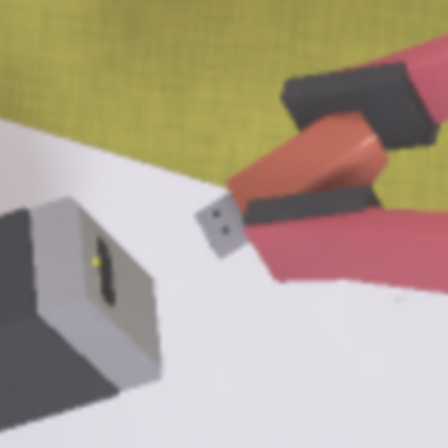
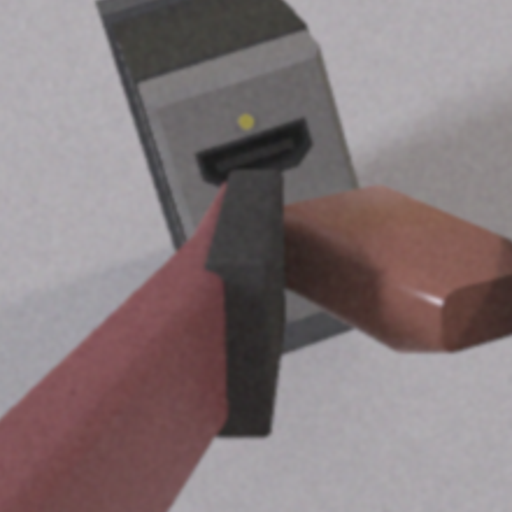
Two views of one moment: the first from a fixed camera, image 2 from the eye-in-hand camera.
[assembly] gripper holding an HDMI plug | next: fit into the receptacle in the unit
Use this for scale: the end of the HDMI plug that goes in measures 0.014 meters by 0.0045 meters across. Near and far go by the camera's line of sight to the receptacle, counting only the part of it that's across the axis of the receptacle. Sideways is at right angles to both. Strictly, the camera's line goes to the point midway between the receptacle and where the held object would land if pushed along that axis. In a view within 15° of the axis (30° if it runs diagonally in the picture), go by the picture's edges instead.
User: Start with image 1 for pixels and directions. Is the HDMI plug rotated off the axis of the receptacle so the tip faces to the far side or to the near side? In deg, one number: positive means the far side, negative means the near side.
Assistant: -14

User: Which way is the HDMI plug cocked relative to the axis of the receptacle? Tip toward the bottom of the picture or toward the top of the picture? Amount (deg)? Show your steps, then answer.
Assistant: Tip at [208, 240]
30 mm back along its center line: [333, 161]
If it were straight, that would be at [344, 196]
The difference has a component of 37.2 px toward the top of the picture
At about 4.97 px/mm, that's 37.2 / 4.97 = 7.5 mm
Its tail end leans asin(7.5 / 30) = 14° that way, so its tip points toward the bottom of the picture
Answer: down, 14 deg

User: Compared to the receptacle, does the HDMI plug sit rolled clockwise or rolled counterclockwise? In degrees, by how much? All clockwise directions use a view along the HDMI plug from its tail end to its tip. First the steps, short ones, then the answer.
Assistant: Across its tip, its midline runs from [203, 233] to [213, 247]
Matched to the receptacle, that would run from [204, 235] to [212, 245]
So it's rolled about 15° clockwise
Answer: clockwise, 15 deg

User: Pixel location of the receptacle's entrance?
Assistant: [106, 273]

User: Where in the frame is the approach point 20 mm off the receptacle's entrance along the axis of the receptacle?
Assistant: [194, 245]

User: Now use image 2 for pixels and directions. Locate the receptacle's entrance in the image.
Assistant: [256, 156]

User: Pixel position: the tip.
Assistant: [292, 214]

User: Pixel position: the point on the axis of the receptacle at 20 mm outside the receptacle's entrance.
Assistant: [283, 203]

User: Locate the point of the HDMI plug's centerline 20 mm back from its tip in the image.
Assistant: [382, 259]

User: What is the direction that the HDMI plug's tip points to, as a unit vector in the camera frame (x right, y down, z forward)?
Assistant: [-0.56, -0.17, 0.81]

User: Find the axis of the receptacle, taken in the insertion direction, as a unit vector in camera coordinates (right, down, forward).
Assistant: [-0.24, -0.23, 0.94]

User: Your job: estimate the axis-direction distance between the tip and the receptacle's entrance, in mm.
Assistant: 22.9 mm

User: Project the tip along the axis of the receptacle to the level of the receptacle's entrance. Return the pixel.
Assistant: [261, 160]

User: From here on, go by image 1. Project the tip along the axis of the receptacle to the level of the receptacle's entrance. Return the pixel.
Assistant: [107, 272]
